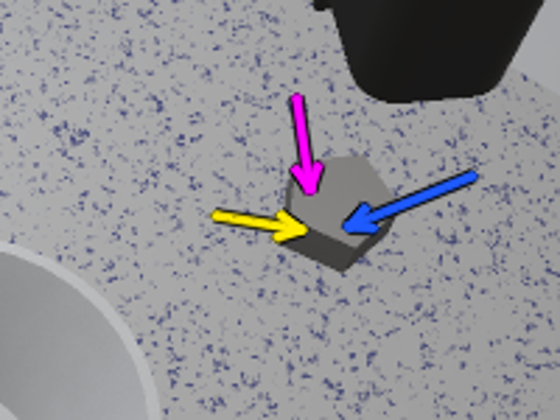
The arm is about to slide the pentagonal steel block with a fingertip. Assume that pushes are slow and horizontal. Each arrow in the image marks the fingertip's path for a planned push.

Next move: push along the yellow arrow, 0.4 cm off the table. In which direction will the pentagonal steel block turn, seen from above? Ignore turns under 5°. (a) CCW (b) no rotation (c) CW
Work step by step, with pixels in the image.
The push goes from (216, 215) to (301, 230).
In the image, it goes mostly right.
The center of mass is at (335, 211). Projected to the push's height, it's at (332, 217).
The push's line passes below the center of mass.
Pushing right, below the center of mass, turns it counterclockwise.
Answer: a
